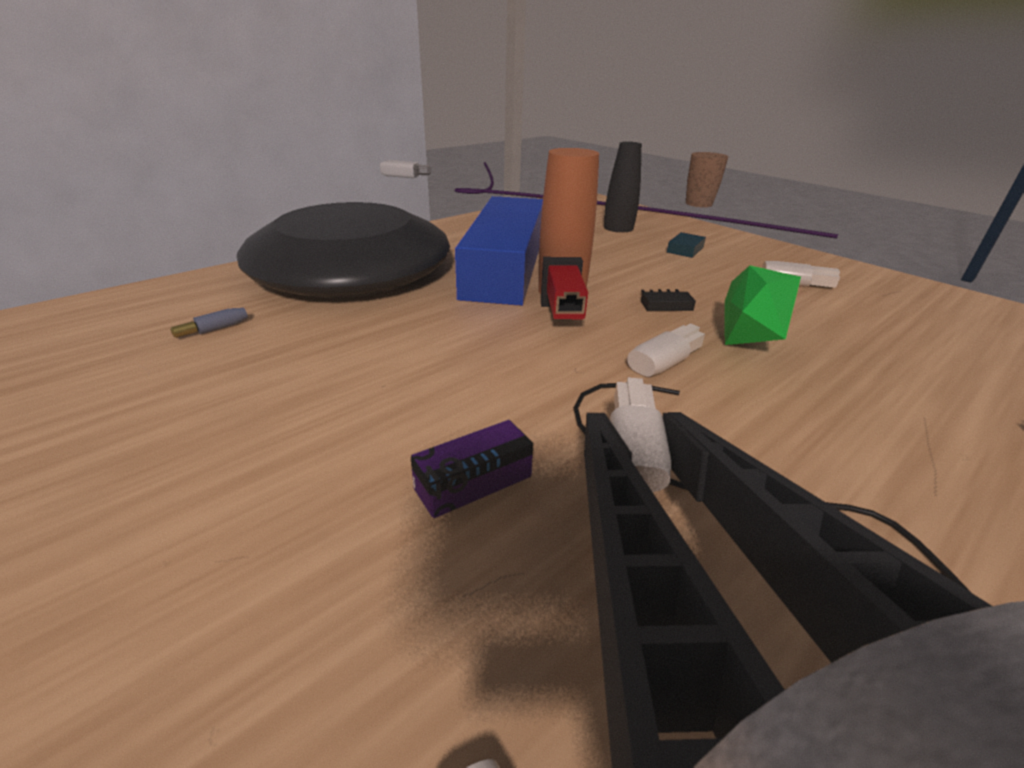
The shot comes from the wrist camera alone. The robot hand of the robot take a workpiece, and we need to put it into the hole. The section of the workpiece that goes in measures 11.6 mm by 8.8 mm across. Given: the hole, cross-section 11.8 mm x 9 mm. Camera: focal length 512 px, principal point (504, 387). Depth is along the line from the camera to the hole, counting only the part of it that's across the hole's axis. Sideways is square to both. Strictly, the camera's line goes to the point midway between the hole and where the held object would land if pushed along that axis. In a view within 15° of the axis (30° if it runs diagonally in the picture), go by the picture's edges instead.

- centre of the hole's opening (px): (570, 304)
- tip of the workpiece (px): (632, 390)
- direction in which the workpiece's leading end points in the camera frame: [0.12, -0.61, 0.79]
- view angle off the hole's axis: 26°
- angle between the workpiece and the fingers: 23°
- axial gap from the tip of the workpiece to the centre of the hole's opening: 82.7 mm
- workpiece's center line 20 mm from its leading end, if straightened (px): (647, 426)
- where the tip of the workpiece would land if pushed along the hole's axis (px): (591, 293)
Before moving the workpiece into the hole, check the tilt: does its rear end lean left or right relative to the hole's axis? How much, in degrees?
9° left
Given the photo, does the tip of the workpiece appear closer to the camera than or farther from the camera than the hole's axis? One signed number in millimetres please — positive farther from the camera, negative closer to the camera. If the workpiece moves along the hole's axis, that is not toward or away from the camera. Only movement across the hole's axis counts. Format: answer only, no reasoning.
-1.6
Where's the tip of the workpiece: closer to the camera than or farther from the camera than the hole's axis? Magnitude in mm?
1.6 mm closer
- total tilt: 9°
